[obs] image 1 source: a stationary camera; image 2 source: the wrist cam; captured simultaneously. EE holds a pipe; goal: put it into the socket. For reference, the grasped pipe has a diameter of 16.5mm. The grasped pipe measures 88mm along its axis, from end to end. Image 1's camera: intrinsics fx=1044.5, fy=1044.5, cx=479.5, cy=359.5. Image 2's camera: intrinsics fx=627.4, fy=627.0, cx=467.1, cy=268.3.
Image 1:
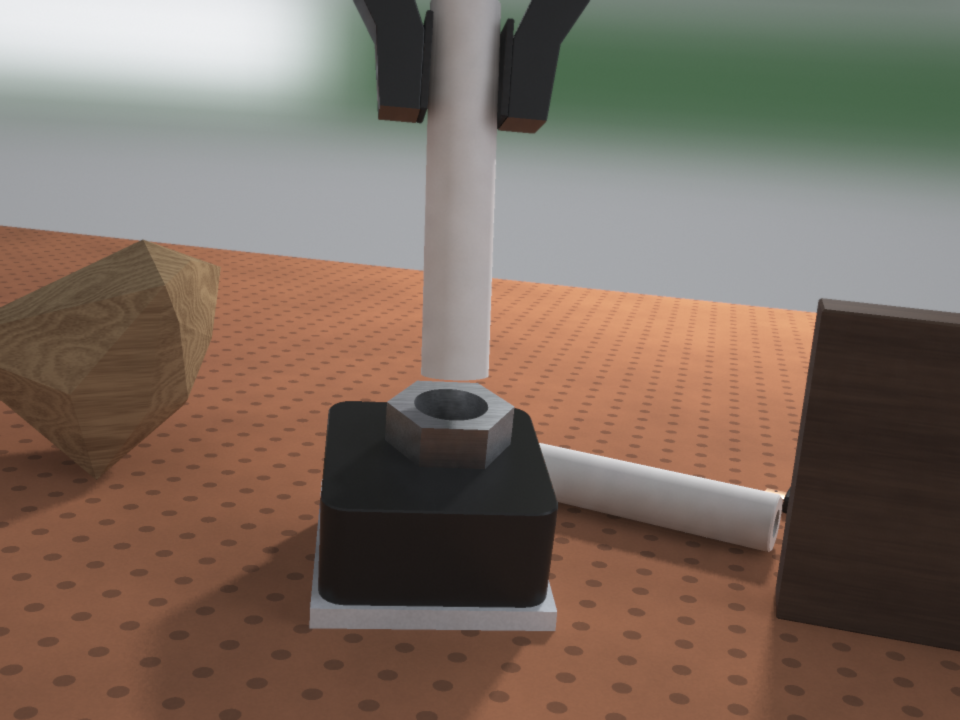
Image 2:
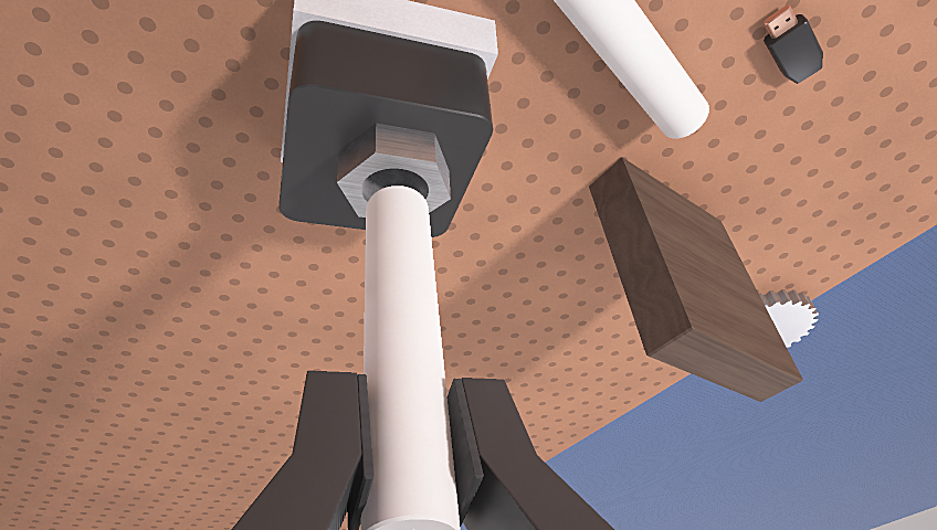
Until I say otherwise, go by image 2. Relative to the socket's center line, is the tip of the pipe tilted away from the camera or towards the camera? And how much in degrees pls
Away, 14°
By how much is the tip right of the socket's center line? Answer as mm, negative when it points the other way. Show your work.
Tip at (397, 211), socket at (395, 190)
Gap along the axis ≈ 7.6 mm
Pushed straight in, it lands at (397, 189)
Its miss has a component of 2.1 px right
Scale that way ≈ 3.68 px/mm
Offset = 2.1 / 3.68 = 0.6 mm
=> +0.6
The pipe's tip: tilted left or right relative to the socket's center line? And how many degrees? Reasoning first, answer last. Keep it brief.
Tip at (397, 211)
50 mm back along its center line: (403, 359)
If it were straight, that would be at (397, 387)
The difference has a component of 5.4 px right
At about 4.64 px/mm, that's 5.4 / 4.64 = 1.2 mm
Its tail end leans asin(1.2 / 50) = 1° that way, so its tip points left
=> Left, 1°
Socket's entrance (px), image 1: (451, 404)
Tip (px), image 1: (454, 374)
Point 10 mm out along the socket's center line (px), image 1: (454, 367)
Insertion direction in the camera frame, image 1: [-0.08, 0.92, 0.38]
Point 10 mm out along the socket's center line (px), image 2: (395, 220)
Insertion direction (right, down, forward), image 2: [-0.06, -0.84, 0.53]
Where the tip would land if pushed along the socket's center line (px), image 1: (452, 402)
